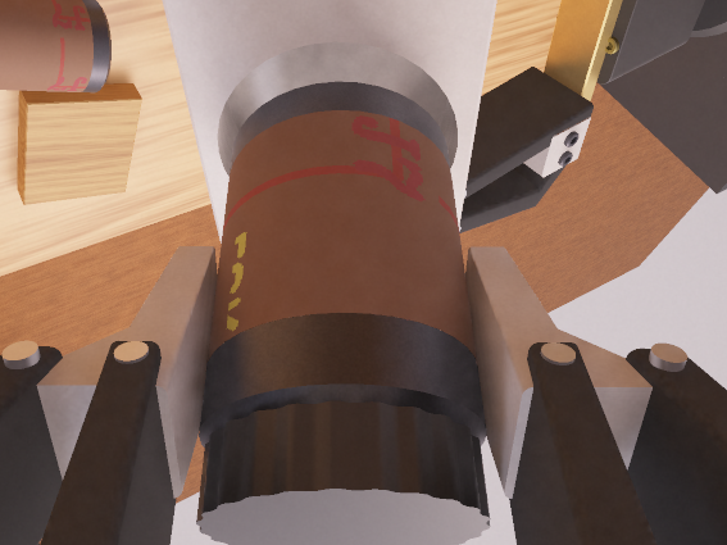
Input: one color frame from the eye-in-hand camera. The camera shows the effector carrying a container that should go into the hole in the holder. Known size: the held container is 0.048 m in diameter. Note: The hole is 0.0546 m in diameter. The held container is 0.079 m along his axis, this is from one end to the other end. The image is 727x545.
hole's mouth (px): (337, 149)
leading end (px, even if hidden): (339, 160)
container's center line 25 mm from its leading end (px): (340, 250)
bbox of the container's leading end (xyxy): [242, 83, 437, 220]
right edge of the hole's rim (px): (456, 149)
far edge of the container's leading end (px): (340, 220)
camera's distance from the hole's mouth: 15.2 cm
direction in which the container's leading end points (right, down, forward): [0.00, -0.82, 0.57]
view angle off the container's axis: 46°
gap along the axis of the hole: 3.6 mm
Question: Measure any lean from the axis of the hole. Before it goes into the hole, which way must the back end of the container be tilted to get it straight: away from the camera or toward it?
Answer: The back end must be tilted 6° toward the camera.
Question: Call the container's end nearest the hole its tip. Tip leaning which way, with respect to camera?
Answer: Toward the camera.
